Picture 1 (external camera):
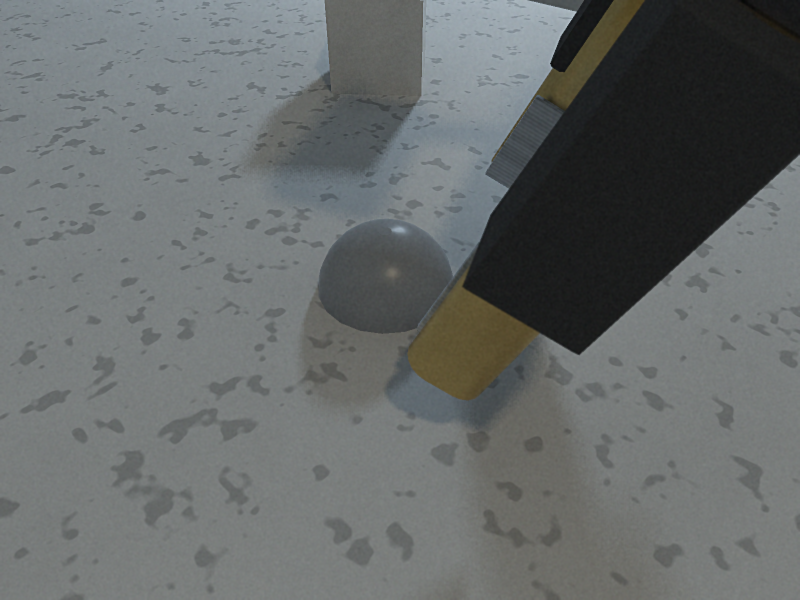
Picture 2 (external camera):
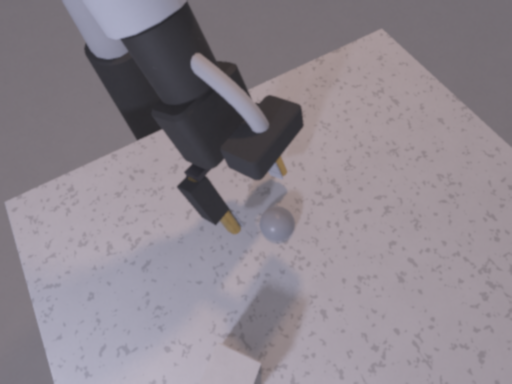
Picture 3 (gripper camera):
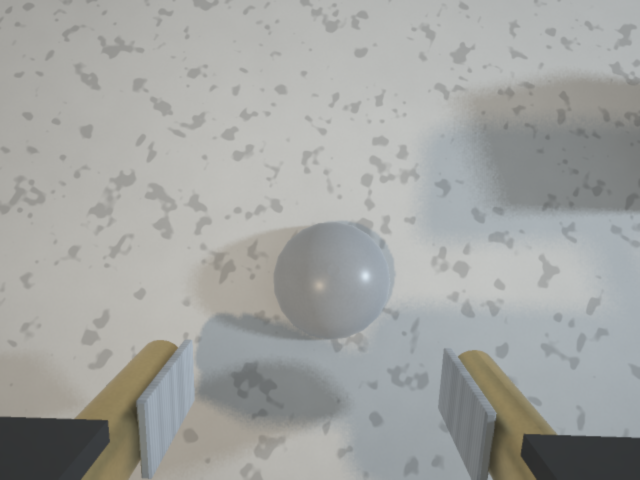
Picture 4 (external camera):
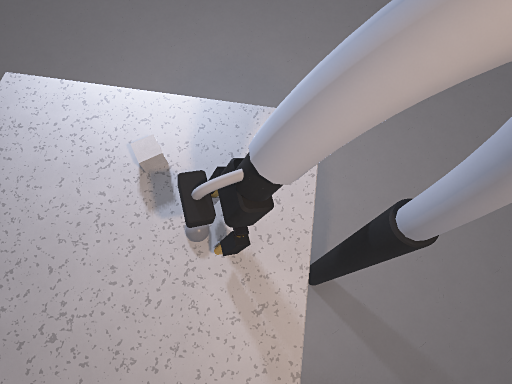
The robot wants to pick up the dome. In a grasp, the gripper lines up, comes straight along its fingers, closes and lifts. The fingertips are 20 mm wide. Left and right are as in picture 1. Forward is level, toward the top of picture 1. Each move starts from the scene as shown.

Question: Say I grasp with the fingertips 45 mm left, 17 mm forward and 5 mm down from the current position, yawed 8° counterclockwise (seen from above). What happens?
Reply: It slips out of the fingers as they lift.

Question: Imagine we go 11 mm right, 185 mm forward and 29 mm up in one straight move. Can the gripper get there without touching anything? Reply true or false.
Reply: true
